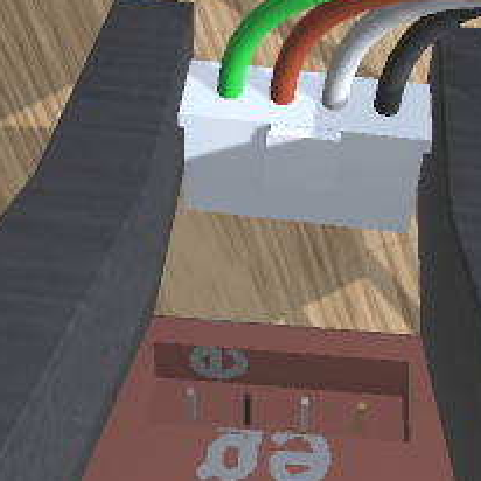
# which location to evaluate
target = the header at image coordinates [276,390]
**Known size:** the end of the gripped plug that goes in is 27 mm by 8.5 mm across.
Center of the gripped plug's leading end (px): (299, 195)
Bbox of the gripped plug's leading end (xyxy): [184, 158, 408, 235]
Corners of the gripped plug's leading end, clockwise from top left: (196, 158), (408, 181), (408, 235), (184, 210)
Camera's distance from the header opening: 12.0 cm
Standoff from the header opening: 1 mm
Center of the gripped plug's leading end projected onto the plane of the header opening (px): (299, 199)
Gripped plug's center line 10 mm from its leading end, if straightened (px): (301, 138)
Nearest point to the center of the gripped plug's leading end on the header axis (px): (276, 387)
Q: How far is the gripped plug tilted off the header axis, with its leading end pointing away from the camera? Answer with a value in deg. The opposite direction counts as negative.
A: 0
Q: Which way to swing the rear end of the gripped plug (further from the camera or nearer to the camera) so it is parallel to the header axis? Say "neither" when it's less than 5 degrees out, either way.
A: neither
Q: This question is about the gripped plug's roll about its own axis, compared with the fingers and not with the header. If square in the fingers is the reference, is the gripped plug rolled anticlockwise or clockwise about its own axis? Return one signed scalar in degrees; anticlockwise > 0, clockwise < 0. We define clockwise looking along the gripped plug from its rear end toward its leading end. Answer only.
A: -1
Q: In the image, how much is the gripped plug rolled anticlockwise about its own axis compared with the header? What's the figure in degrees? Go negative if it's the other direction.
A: -1
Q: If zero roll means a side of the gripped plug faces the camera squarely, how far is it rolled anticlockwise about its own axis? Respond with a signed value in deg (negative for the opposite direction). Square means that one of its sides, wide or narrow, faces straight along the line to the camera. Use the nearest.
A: -1
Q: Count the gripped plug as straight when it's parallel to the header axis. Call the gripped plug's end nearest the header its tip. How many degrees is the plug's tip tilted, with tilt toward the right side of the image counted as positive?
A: -2°
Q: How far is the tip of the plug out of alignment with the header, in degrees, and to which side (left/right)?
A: 2 degrees, left
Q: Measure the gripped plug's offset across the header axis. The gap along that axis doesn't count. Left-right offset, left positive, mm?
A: -2 mm
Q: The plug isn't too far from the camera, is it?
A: Yes, it is.
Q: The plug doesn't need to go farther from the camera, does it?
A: No, it doesn't.
